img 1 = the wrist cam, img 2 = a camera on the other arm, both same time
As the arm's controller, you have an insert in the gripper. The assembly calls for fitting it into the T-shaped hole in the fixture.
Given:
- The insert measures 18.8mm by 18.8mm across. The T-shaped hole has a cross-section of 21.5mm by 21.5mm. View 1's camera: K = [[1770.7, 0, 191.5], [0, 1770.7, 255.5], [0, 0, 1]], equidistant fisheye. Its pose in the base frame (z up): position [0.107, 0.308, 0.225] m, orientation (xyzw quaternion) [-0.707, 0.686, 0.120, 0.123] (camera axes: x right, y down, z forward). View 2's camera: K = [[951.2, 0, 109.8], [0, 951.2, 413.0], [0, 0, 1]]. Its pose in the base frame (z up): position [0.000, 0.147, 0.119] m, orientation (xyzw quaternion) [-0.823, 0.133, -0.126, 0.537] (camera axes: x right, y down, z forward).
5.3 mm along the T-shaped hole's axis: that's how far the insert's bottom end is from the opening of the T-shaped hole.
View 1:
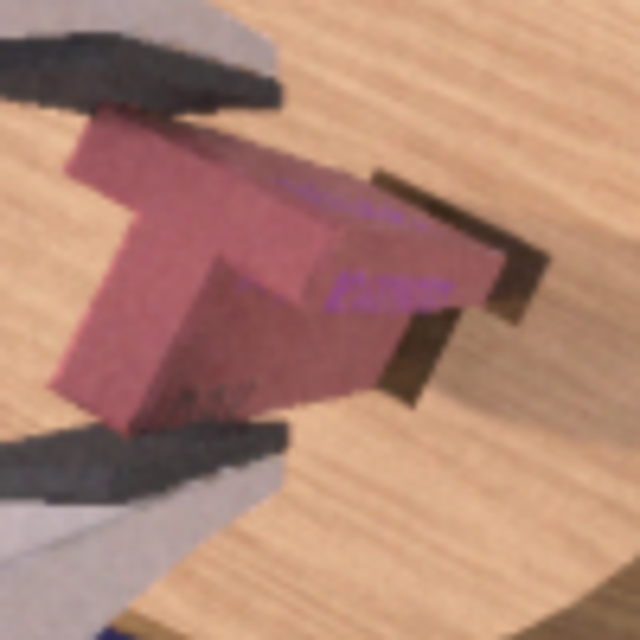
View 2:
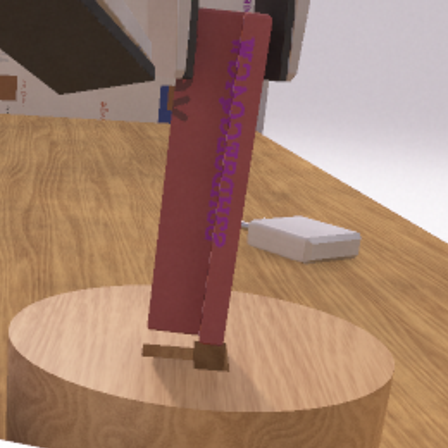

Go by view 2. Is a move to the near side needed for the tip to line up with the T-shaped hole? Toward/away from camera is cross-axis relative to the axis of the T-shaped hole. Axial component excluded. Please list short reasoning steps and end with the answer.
View 2: tip at (184, 330), T-shaped hole at (185, 353)
View 1: tip at (386, 295), T-shaped hole at (419, 299)
Let g be the gap along the axis, d the offset away from view 2's camera, and s the offset to the right in view 2
s ≈ -0.6 mm
In view 2 it looks 5.8 mm out along the axis: 0.95 g + 0.33 d = 5.8
In view 1 it looks 3.4 mm out along the axis: 0.21 g + 0.82 d - 0.53 s = 3.4
Solving: g = 5.3 mm, d = 2.4 mm
=> yes

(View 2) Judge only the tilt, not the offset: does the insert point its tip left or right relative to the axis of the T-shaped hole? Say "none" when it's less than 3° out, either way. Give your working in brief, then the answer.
Tip at (184, 330)
50 mm back along its center line: (212, 124)
If it were straight, that would be at (205, 123)
The difference has a component of 6.9 px right
At about 4.37 px/mm, that's 6.9 / 4.37 = 1.6 mm
Its tail end leans asin(1.6 / 50) = 2° that way, so its tip points left
=> none
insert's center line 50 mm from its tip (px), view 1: (255, 291)
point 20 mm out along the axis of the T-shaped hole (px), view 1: (374, 303)
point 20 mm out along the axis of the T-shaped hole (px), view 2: (192, 275)
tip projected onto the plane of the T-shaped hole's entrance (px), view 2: (182, 350)
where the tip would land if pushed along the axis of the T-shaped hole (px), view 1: (398, 294)

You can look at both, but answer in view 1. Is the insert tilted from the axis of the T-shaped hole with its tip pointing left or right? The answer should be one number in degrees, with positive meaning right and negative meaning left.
-2

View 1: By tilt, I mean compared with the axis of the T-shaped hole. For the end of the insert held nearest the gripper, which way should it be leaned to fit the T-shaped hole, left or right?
left
